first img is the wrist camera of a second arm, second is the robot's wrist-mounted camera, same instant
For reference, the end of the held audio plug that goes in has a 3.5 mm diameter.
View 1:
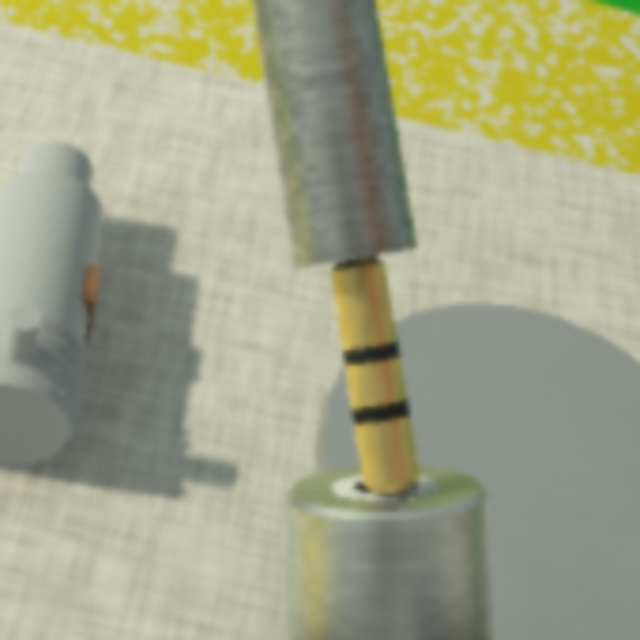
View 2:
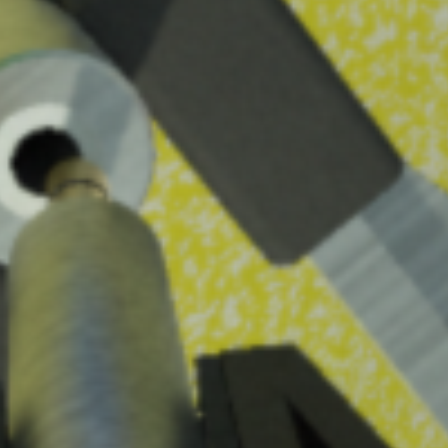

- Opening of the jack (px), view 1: (385,487)
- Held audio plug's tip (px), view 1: (393,489)
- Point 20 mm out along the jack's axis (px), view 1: (374,163)
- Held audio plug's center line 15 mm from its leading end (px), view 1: (353,242)
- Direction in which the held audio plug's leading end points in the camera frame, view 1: [0.16, 0.97, -0.18]
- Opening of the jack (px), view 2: (46,161)
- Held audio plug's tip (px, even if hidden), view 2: (77,186)
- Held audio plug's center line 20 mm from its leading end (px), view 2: (91,313)
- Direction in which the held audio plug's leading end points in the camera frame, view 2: [-0.08, -0.26, 0.96]
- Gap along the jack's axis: 0.3 mm
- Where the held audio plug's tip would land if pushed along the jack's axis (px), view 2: (75,184)
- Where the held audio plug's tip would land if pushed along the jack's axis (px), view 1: (393,495)

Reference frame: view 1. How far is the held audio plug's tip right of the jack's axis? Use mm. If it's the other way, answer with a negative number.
0.5

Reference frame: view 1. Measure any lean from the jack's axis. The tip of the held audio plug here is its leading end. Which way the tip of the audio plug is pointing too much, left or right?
It points too much to the right.

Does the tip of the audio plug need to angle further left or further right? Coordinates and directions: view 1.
Further left

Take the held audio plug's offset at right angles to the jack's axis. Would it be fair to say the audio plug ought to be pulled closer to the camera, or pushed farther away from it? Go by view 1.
pushed

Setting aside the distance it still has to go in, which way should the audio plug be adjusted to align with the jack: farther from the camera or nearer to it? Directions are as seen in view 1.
Farther

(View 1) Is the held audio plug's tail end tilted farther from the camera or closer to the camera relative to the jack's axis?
Farther

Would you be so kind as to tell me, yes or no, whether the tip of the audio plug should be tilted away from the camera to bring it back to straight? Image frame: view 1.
Yes

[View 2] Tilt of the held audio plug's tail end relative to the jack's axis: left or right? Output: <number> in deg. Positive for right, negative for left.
-9

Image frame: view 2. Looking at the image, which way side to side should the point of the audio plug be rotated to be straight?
Left
